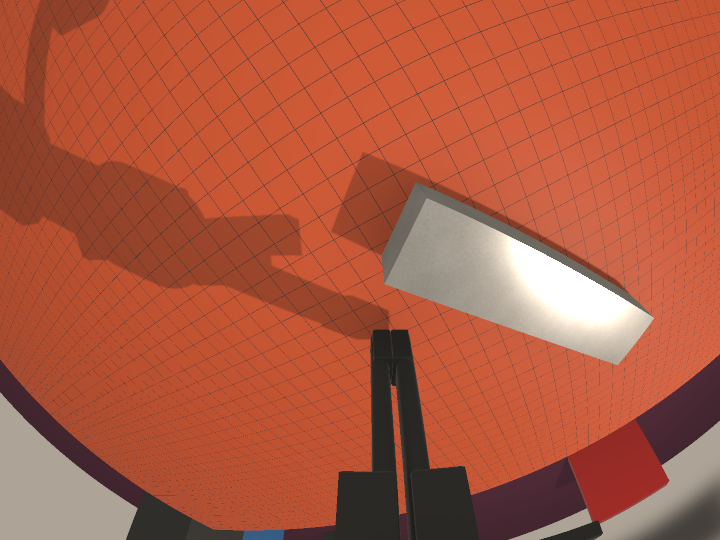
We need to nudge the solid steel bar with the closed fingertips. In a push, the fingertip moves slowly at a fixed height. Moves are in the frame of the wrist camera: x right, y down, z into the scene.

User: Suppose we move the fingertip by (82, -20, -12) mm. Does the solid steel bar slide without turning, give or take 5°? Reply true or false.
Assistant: true

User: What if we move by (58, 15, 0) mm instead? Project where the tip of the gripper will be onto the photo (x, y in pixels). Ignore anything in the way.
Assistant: (492, 365)
